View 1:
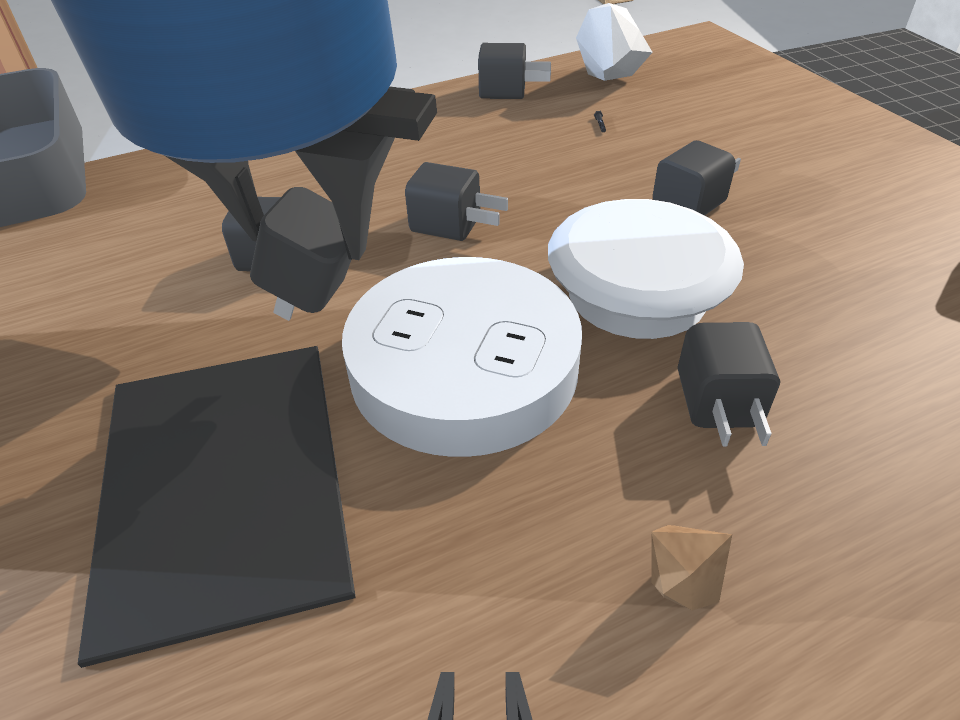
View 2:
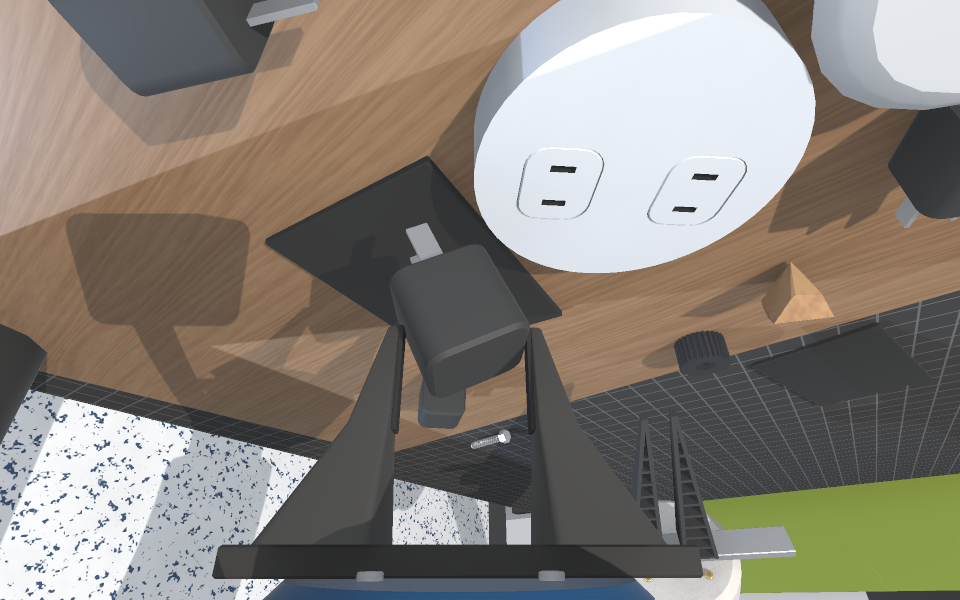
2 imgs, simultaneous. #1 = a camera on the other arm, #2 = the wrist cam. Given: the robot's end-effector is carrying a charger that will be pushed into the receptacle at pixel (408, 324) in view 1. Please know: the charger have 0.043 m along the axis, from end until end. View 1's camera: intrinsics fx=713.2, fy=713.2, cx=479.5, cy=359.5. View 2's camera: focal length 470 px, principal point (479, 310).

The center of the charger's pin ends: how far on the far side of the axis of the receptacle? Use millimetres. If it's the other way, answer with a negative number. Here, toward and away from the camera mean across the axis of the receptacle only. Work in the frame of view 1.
+10.8
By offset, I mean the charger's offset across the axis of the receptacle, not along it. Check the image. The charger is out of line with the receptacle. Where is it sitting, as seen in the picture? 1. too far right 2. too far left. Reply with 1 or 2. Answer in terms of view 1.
2
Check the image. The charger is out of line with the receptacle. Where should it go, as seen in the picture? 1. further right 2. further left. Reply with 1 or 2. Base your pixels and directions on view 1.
1
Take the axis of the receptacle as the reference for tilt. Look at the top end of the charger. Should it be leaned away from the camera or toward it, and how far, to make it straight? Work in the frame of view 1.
Away from the camera, 14 degrees
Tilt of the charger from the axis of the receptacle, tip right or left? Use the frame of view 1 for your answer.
Left
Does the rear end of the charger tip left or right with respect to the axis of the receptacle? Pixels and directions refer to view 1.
Right
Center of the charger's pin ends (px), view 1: (290, 305)
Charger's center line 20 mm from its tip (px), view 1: (300, 269)
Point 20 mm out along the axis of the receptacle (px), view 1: (403, 281)
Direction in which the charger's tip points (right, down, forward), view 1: [-0.37, 0.56, 0.74]
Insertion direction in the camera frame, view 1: [0.02, 0.71, 0.70]
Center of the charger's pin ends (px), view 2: (417, 241)
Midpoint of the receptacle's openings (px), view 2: (558, 186)
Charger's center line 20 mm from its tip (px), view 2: (444, 293)
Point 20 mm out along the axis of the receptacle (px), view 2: (565, 241)
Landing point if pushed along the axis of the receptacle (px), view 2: (419, 215)
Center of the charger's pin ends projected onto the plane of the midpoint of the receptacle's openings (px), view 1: (296, 325)
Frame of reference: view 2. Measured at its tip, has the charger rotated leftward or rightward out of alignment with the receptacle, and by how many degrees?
Leftward, 25°
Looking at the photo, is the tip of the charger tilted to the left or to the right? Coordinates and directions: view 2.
To the left.
